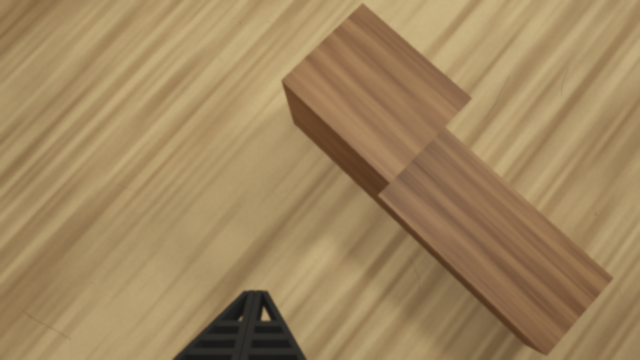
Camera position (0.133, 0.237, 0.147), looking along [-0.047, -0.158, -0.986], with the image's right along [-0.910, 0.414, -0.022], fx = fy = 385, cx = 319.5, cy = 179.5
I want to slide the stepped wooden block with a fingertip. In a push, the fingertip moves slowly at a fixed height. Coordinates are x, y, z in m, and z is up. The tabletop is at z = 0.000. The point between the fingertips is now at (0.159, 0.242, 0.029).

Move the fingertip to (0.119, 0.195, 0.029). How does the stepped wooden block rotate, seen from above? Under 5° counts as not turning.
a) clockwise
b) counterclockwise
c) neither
a

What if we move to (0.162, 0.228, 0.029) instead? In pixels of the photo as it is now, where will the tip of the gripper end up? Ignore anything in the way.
(231, 255)
